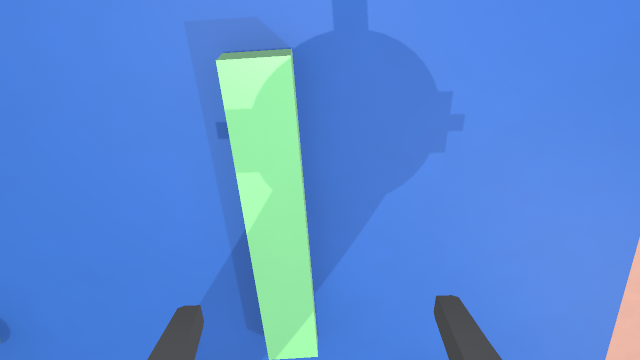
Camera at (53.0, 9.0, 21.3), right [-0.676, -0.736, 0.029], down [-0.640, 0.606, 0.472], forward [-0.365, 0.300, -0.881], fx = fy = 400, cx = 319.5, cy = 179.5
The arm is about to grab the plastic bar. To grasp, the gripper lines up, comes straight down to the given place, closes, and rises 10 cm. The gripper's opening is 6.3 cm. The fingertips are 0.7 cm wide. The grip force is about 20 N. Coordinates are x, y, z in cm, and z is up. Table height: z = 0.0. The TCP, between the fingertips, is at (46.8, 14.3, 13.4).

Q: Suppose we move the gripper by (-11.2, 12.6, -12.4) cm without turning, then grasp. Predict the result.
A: It's held firmly, and lifts cleanly.

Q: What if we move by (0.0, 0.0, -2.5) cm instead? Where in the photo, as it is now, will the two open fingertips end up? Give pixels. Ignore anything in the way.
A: (219, 254) and (413, 247)

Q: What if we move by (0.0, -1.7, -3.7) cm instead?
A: (259, 205) and (444, 198)

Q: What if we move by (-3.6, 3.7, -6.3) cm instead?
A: (242, 288) and (376, 283)

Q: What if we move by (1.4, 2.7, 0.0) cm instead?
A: (100, 336) and (327, 327)
